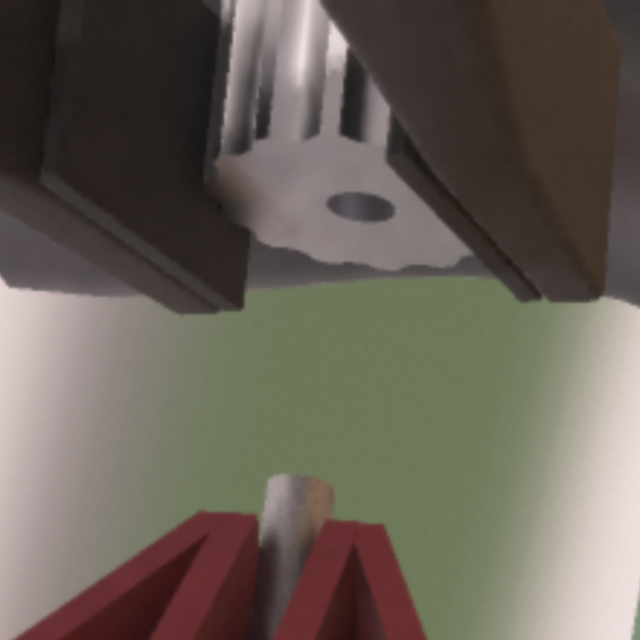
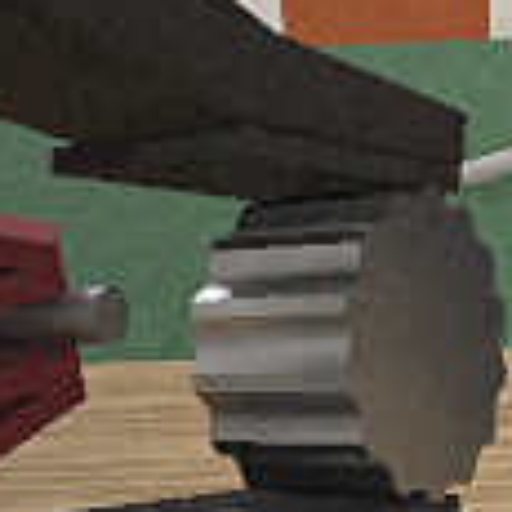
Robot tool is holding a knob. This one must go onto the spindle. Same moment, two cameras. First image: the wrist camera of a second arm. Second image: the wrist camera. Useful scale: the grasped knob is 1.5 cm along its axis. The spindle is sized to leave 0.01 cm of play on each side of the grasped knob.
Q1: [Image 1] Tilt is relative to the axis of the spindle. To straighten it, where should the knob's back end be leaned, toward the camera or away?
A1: It should be leaned away from the camera.
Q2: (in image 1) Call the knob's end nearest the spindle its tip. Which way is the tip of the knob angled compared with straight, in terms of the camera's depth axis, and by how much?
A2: Away from the camera, 3°
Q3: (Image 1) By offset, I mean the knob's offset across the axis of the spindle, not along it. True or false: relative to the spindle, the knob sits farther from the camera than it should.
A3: False
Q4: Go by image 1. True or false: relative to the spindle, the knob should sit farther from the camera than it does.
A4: True
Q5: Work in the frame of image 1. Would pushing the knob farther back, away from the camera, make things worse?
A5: No
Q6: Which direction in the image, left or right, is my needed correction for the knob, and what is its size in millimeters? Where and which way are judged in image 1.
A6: Left, 2 mm
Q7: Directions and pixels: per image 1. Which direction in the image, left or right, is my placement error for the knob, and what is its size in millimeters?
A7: Right, 2 mm
